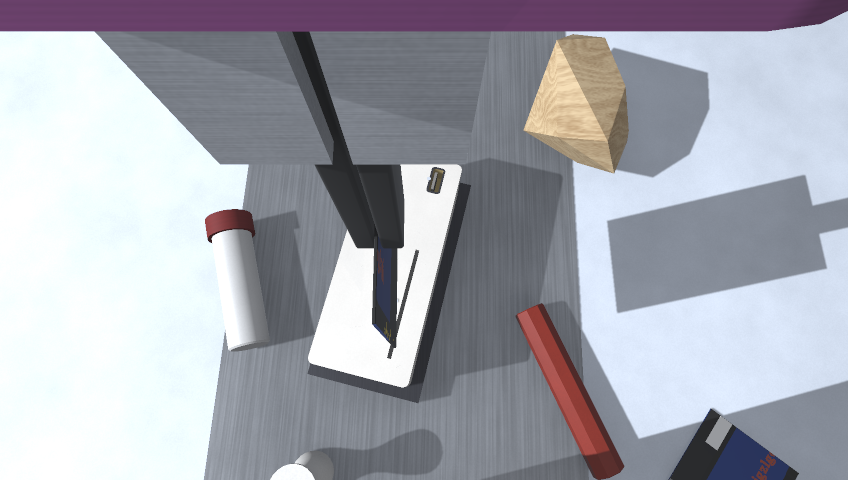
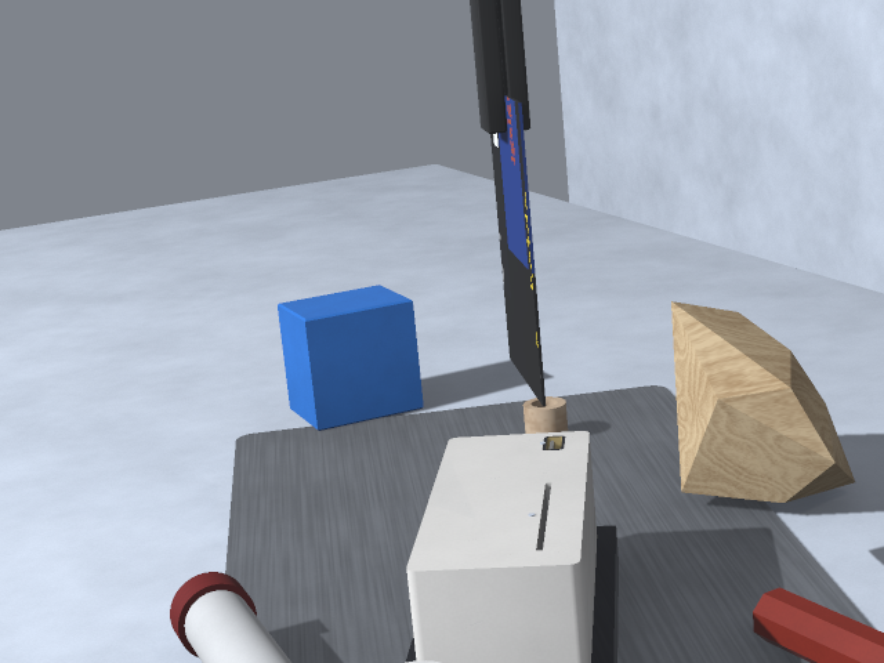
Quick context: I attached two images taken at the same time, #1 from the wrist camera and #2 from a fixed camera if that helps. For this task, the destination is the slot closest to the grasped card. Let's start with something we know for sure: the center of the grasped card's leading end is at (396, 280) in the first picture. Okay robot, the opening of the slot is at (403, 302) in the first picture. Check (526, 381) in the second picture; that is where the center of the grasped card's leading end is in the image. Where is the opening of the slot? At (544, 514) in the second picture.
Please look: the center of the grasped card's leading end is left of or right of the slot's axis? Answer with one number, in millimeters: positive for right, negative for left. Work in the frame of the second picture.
-1.8
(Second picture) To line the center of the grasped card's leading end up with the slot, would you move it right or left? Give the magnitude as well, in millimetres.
right, 1.8 mm
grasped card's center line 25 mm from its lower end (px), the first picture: (392, 267)
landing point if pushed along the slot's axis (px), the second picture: (537, 512)
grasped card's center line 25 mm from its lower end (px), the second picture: (520, 300)
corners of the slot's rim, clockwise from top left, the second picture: (545, 483), (551, 483), (542, 549), (536, 549)
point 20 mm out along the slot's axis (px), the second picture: (539, 452)
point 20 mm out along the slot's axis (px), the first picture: (401, 295)
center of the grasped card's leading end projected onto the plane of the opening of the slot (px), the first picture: (400, 297)
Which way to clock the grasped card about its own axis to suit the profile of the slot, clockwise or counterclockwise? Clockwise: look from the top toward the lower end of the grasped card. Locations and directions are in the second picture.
clockwise
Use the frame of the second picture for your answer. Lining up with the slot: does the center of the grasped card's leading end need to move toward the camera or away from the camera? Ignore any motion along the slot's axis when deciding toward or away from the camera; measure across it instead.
toward
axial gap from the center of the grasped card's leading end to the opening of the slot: 41.8 mm
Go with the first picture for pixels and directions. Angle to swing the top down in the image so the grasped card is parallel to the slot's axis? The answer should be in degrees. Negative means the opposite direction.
0
